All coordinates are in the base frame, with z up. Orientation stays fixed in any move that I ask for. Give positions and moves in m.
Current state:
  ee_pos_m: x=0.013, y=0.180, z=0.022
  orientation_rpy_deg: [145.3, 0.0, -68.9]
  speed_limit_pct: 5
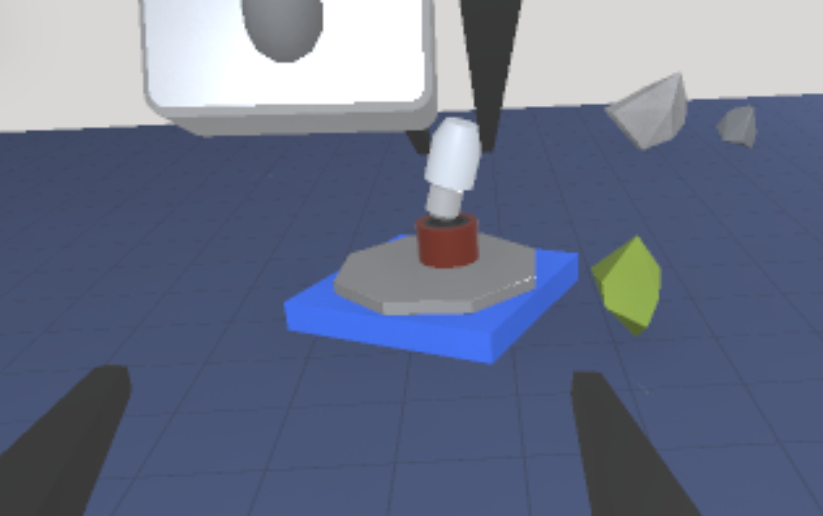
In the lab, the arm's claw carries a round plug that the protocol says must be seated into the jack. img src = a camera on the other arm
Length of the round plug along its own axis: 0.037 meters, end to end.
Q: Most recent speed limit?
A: 5%
